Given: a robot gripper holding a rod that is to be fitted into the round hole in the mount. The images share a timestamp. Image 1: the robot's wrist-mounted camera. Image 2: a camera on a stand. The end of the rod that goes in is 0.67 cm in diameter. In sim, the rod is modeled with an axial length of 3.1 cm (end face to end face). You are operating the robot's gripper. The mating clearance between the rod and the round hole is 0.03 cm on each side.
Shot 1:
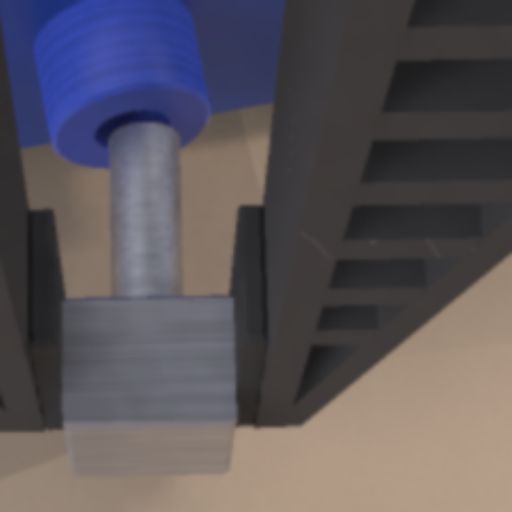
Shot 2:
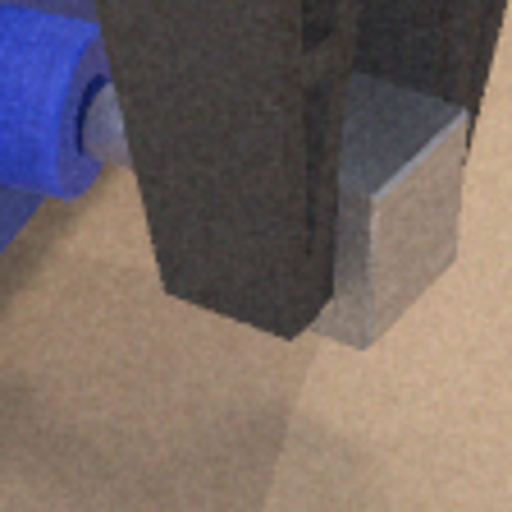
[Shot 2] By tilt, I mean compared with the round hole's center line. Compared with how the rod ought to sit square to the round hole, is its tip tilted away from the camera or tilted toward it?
Away from the camera

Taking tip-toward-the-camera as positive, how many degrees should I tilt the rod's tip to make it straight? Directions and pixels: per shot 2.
8 degrees

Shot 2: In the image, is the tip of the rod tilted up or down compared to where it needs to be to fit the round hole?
up

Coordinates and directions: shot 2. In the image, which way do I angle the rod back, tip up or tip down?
Tip down

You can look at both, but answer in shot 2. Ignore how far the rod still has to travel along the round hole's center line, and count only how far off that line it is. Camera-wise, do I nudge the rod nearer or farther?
nearer

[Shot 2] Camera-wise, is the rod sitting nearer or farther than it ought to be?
farther

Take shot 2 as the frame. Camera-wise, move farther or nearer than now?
Nearer
